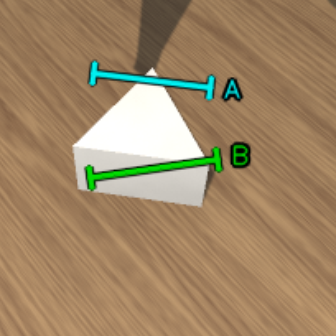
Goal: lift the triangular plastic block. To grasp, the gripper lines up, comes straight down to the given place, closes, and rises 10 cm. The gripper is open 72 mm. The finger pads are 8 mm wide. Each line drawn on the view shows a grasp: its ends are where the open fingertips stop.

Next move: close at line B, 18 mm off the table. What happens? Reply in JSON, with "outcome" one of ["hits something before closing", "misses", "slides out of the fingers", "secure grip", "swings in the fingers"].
{"outcome": "hits something before closing"}
